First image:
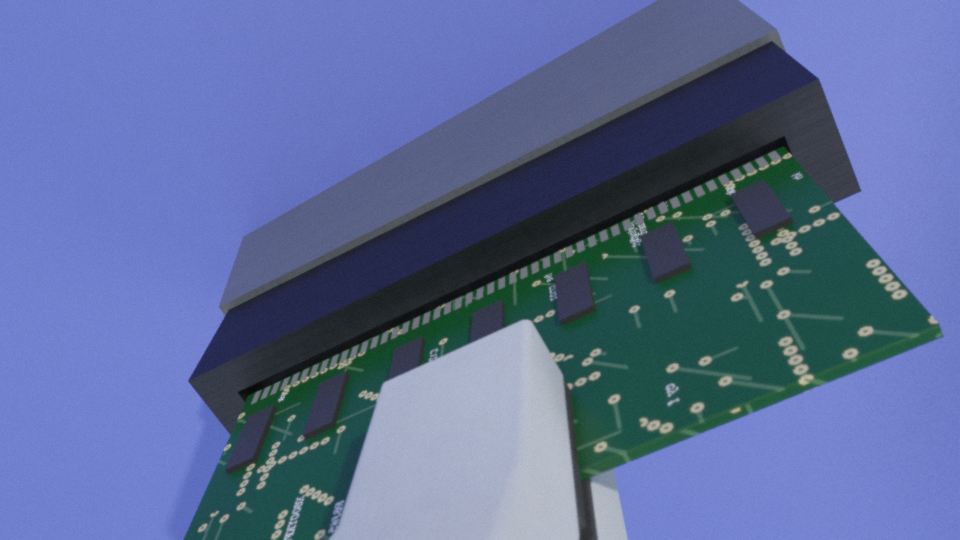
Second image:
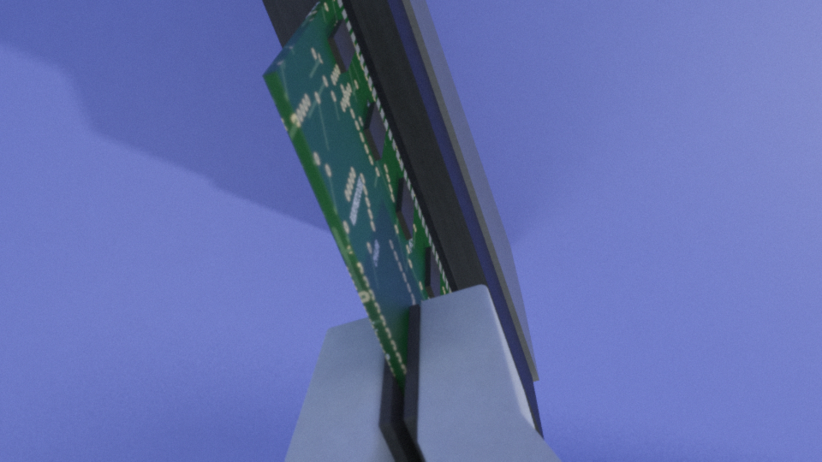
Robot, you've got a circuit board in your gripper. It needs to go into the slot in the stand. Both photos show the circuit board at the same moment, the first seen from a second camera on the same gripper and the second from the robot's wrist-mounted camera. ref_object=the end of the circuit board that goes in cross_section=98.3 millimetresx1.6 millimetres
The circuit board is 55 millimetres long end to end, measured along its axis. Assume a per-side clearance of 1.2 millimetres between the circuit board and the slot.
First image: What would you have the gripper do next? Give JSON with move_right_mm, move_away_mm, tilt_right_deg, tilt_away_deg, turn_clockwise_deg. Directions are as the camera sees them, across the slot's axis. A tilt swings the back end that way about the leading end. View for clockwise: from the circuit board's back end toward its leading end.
{"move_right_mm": -0.5, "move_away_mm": 0.0, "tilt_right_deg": 0, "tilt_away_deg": 0, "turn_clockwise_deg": 0}
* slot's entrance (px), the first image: [495, 283]
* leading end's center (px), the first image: [497, 283]
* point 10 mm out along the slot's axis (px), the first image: [494, 312]
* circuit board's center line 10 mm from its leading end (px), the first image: [497, 313]
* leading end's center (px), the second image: [427, 239]
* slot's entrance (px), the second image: [427, 237]
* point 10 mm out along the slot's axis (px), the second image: [427, 262]
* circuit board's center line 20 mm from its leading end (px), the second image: [427, 293]
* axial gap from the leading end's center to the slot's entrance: 0.2 mm
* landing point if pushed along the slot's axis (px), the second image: [427, 239]
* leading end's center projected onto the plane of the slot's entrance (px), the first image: [497, 283]
